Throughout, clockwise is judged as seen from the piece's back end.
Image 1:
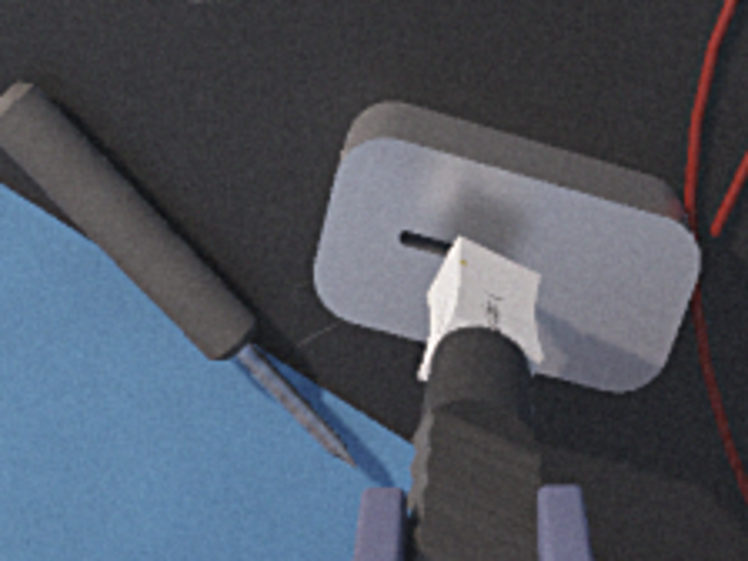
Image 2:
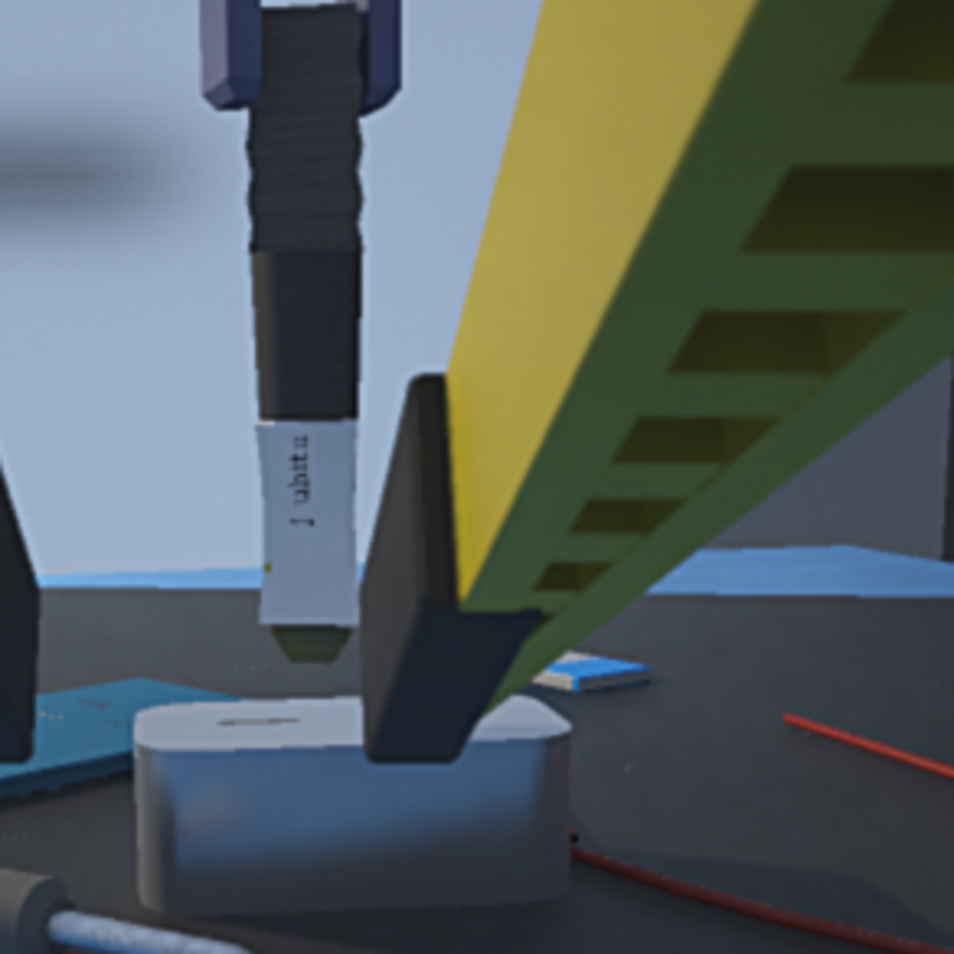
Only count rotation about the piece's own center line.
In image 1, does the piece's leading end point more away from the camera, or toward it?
Away
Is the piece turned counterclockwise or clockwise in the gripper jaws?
Clockwise
